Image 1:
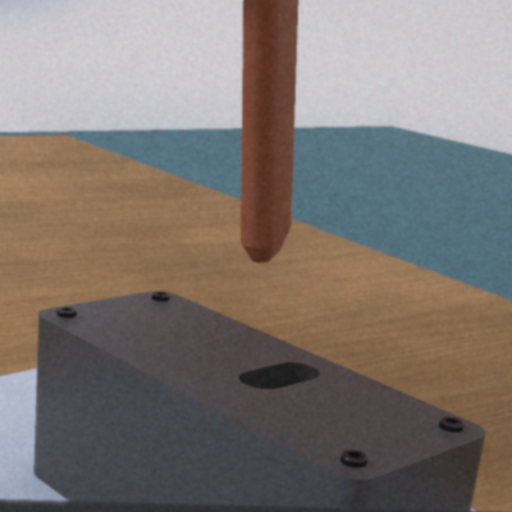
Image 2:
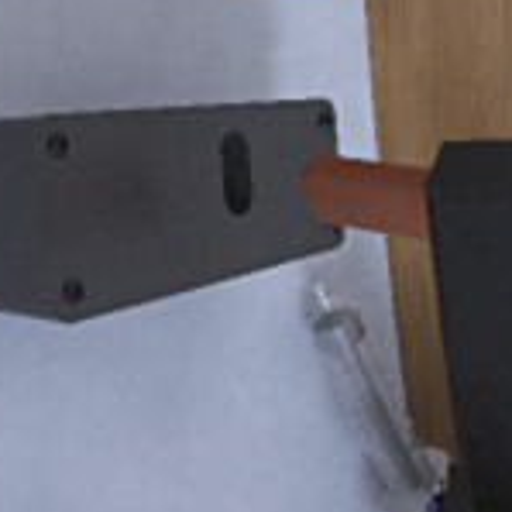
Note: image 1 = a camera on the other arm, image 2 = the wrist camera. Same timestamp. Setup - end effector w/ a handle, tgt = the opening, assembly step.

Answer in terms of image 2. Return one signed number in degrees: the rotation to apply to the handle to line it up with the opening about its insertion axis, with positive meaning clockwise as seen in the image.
27
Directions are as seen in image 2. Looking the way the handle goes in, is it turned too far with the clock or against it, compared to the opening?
Against it
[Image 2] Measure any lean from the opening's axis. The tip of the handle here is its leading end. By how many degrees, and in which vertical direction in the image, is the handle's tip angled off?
8° up
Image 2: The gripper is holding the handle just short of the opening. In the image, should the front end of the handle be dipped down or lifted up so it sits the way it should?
down
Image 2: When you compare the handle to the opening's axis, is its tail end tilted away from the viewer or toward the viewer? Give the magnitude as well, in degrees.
2° away
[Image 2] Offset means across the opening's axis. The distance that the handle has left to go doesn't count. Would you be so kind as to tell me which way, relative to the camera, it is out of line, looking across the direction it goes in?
Toward the camera
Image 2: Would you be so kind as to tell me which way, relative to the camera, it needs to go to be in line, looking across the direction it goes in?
Away from the camera
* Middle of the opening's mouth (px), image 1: x=280, y=375
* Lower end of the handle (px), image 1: x=266, y=254
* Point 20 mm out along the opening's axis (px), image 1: x=291, y=274
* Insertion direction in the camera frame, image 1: [-0.08, 0.94, 0.34]
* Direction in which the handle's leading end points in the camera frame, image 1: [0.01, 0.89, 0.45]
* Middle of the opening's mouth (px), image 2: x=236, y=173
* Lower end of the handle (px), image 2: x=309, y=186
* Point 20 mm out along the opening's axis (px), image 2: x=310, y=171
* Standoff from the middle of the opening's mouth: 22.9 mm
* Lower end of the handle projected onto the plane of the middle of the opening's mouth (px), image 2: x=223, y=187
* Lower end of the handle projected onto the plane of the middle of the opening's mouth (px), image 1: x=253, y=369
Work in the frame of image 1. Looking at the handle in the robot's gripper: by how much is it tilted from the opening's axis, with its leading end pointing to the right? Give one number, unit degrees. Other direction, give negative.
5
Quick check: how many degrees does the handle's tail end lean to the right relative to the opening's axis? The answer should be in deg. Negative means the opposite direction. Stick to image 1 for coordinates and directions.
-5
